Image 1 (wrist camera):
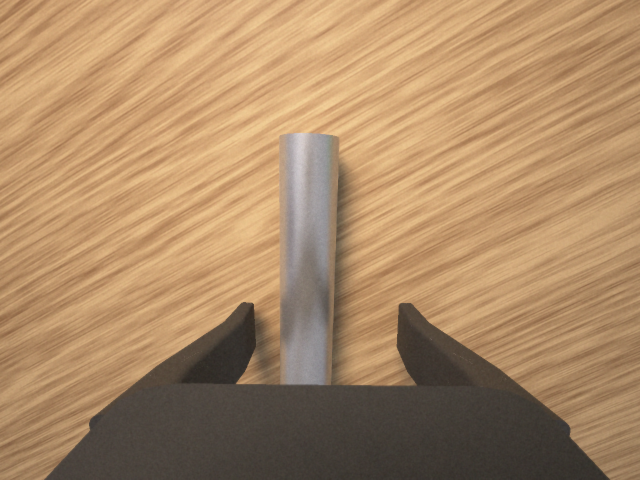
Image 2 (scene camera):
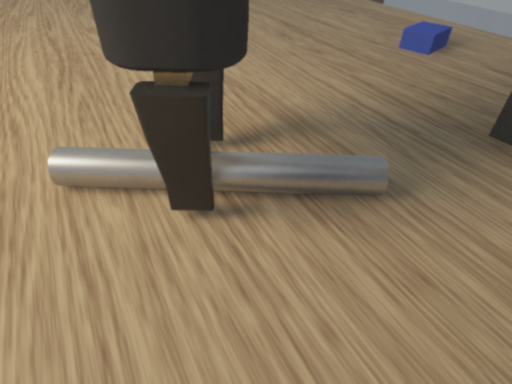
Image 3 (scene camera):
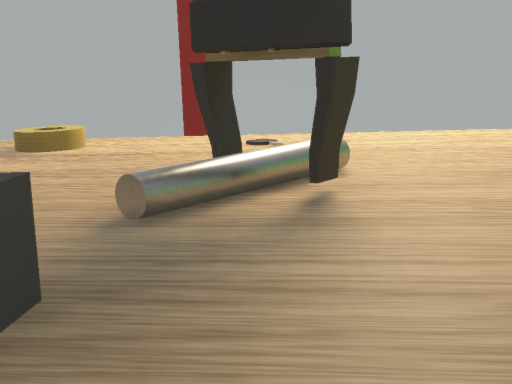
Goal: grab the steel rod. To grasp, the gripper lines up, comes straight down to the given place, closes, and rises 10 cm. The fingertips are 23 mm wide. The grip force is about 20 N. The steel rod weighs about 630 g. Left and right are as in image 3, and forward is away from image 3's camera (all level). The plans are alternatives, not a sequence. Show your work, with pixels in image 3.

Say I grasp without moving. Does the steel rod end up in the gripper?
Open fingertips: [233, 173] and [319, 179]
Their height above the table: 7 mm
Way in: clear.
The fingers overlap it by 16 mm from their tips.
Width at the pads: 24 mm
Once gripped, the pads press on it head-on.
Weight: about 630 g
Center of mass: [249, 171], 13 mm horizontally from the middle of where it's gripped
The pads can hold that.
Answer: Yes

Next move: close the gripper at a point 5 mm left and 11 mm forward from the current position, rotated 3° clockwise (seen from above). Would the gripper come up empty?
Open fingertips: [227, 170] and [307, 177]
Their height above the table: 7 mm
Way in: clear.
The fingers overlap it by 16 mm from their tips.
Width at the pads: 23 mm
Once gripped, the pads press on it head-on.
Weight: about 630 g
Center of mass: [249, 171], 18 mm horizontally from the middle of where it's gripped
The pads can hold that.
Answer: No.

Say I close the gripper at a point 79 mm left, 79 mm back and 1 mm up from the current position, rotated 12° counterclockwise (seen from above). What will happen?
Open fingertips: [69, 200] and [175, 206]
Their height above the table: 9 mm
Way in: clear.
The fingers overlap it by 15 mm from their tips.
Width at the pads: 24 mm
Once gripped, the pads press on it about 10° from head-on.
Weight: about 630 g
Center of mass: [249, 171], 92 mm horizontally from the middle of where it's gripped
That's more twist than the pads can resist.
Answer: It swings in the fingers, since they grip too far from its center of mass.

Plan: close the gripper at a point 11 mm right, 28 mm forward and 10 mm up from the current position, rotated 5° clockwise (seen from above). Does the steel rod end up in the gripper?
Open fingertips: [252, 150] and [330, 156]
Their height above the table: 18 mm
Way in: clear.
The fingers overlap it by 6 mm from their tips.
They meet a corner or a slope.
That's too steep for friction to hold.
Answer: No.
